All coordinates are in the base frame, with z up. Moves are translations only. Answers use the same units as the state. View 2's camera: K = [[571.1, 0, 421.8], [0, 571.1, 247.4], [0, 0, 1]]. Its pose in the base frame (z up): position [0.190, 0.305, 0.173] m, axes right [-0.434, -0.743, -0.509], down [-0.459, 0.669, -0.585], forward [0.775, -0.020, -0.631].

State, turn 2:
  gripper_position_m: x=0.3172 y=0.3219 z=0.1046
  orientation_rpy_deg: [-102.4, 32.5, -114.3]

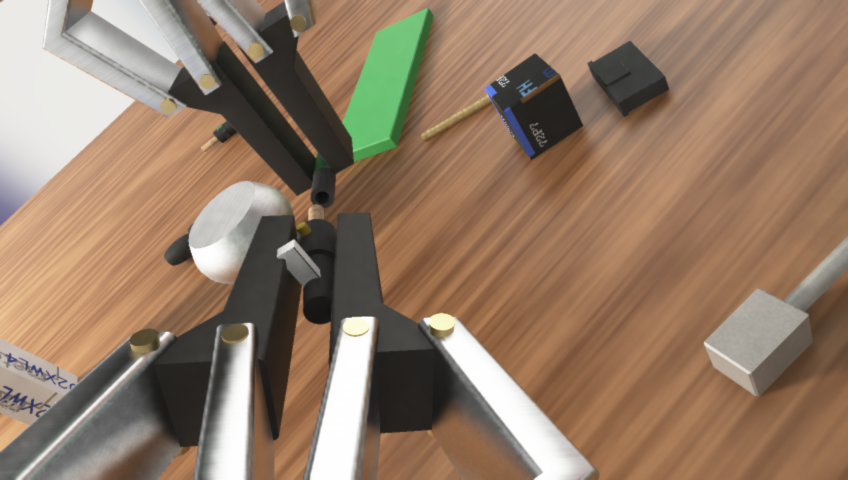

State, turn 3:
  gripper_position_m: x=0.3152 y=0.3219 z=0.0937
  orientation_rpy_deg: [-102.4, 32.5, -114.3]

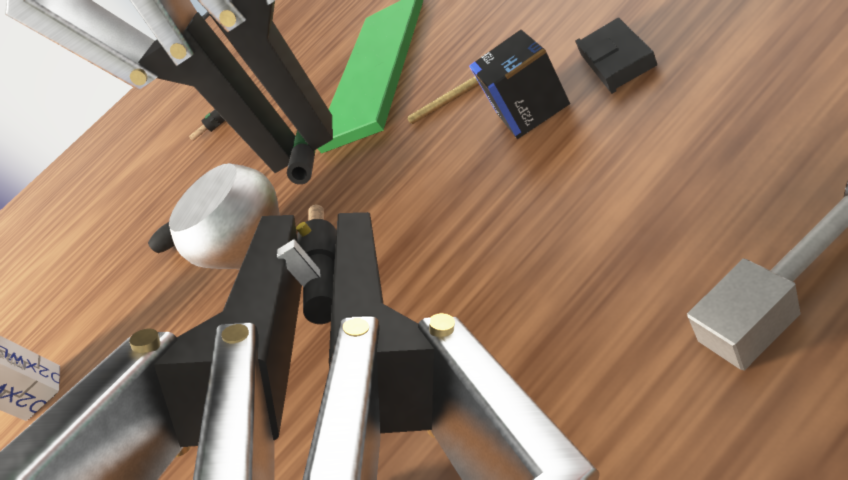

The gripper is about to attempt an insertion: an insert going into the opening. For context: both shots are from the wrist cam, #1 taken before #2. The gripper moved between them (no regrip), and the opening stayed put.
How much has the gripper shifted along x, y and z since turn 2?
x=-0.0020 y=0.0000 z=-0.0109
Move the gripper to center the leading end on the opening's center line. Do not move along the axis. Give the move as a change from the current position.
x=0.0023 y=0.0048 z=0.0044
